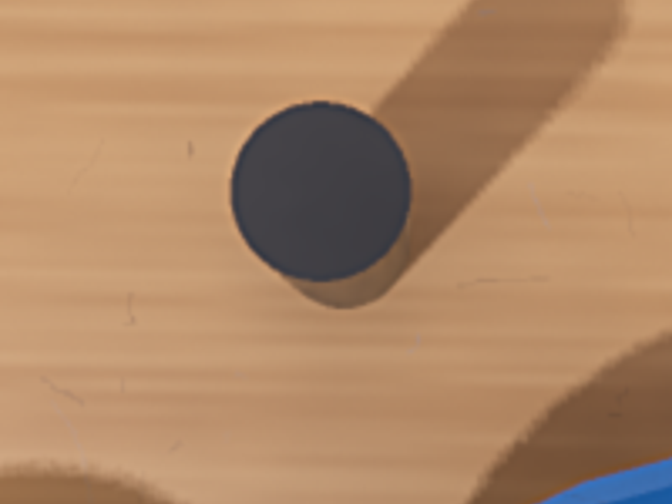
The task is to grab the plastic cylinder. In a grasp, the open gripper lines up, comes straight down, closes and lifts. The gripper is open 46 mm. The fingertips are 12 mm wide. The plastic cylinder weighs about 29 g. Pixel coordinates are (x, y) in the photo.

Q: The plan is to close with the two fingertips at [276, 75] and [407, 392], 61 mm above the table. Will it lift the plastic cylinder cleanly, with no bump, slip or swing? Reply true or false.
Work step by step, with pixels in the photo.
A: Way in: clear.
The fingers overlap it by 24 mm from their tips.
Width at the pads: 22 mm
Once gripped, the pads press on it head-on.
Weight: about 29 g
Center of mass: [334, 221], 0 mm horizontally from the middle of where it's gripped
The pads can hold that.
Answer: true
